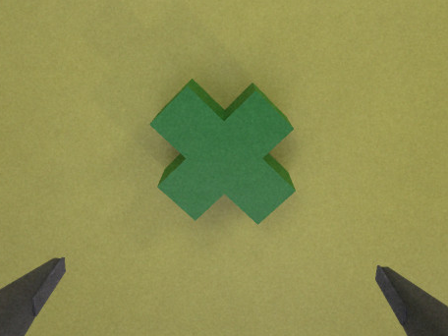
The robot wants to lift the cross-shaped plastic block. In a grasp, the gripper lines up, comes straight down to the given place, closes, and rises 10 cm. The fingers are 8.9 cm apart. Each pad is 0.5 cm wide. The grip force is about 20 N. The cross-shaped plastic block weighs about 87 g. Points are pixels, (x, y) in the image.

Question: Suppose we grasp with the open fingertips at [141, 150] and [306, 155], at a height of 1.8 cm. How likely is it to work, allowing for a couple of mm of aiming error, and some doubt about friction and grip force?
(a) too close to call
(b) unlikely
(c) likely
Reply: c
